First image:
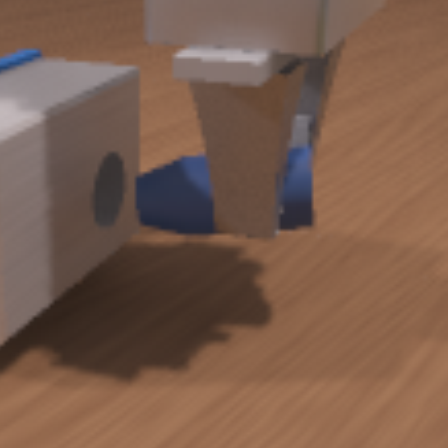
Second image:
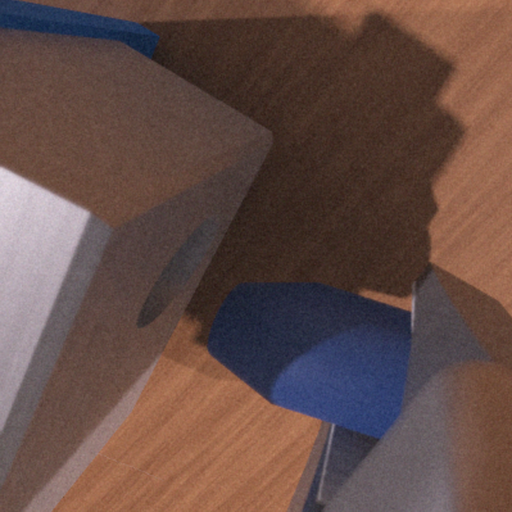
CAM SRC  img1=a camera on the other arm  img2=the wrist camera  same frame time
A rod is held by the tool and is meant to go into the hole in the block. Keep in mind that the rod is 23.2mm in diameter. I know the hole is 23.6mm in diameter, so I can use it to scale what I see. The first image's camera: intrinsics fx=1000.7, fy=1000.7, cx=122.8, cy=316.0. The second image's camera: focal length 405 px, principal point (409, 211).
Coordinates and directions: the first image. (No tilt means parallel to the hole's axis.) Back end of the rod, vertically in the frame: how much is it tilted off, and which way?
12°, up
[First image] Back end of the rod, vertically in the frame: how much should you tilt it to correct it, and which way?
12°, down
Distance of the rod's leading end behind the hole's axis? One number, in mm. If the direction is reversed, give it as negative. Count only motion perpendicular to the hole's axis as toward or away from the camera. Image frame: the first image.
-4.8
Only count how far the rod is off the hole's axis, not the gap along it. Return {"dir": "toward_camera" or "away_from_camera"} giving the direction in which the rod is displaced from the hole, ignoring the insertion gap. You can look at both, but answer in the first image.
{"dir": "toward_camera"}
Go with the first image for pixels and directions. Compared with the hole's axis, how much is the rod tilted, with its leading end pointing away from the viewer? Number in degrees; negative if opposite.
-13
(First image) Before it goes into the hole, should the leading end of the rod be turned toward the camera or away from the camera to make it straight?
away
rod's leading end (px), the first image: (139, 200)
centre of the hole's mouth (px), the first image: (109, 191)
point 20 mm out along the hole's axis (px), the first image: (171, 199)
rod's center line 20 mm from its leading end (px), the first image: (207, 195)
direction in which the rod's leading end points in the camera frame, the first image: [-0.98, 0.06, 0.17]
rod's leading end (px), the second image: (229, 318)
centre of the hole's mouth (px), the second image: (182, 268)
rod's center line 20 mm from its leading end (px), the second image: (327, 349)
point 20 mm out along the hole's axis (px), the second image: (279, 317)
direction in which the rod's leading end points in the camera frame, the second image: [-0.95, -0.30, 0.01]
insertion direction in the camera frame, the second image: [-0.84, -0.50, -0.18]
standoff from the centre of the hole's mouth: 11.8 mm
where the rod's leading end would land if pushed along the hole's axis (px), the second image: (171, 289)
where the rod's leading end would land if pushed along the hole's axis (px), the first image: (102, 195)
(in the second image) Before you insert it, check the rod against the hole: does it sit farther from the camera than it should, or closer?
Farther
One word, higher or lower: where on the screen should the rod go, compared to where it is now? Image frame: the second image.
higher
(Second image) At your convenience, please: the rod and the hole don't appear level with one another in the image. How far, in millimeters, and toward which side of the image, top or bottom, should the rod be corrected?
Toward the top, 4.1 mm
